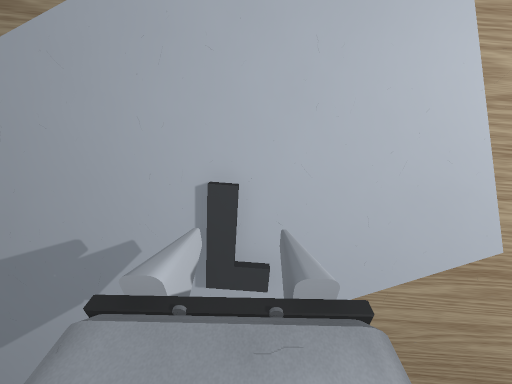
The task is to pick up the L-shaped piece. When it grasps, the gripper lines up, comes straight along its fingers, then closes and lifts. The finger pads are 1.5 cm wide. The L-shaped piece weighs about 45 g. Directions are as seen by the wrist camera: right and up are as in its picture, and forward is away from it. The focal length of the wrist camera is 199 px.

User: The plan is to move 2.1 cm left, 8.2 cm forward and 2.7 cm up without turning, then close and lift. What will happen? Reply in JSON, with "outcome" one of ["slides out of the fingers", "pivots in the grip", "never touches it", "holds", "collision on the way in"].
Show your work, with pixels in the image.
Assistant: Open fingertips: (202, 191) and (249, 192)
Their height above the table: 0.7 cm
Way in: clear.
The fingers overlap it by 0.6 cm from their tips.
Width at the pads: 3.1 cm
Once gripped, the pads press on it about 5° from head-on.
Weight: about 45 g
Center of mass: (229, 248)
The pads can hold that.
Answer: {"outcome": "holds"}
